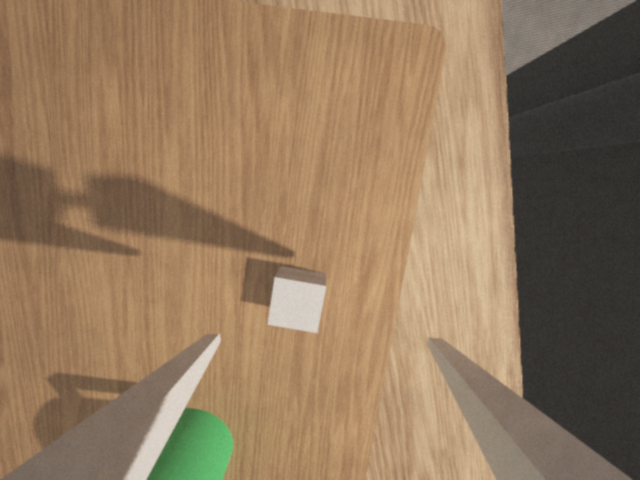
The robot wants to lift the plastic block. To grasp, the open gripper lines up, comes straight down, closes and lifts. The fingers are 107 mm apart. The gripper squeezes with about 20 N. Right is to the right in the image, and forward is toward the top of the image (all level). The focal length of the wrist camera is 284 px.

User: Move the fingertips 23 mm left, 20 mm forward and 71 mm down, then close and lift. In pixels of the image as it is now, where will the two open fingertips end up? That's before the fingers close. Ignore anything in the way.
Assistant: [222, 261] and [365, 263]

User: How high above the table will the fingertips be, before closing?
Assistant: 13 mm

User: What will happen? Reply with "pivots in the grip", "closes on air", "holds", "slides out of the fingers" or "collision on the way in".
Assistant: closes on air

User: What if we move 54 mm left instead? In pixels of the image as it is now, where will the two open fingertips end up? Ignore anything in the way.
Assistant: [117, 336] and [322, 340]

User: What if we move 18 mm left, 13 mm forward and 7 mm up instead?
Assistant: [176, 320] and [397, 324]

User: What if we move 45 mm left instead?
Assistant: [135, 336] and [340, 340]

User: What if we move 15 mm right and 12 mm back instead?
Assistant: [249, 358] and [454, 362]

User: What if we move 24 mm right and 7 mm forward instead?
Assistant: [266, 326] and [477, 329]

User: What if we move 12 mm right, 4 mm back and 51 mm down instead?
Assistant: [263, 303] and [418, 306]

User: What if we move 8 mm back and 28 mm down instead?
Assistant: [237, 323] and [410, 326]

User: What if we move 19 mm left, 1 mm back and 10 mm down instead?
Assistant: [192, 328] and [385, 331]
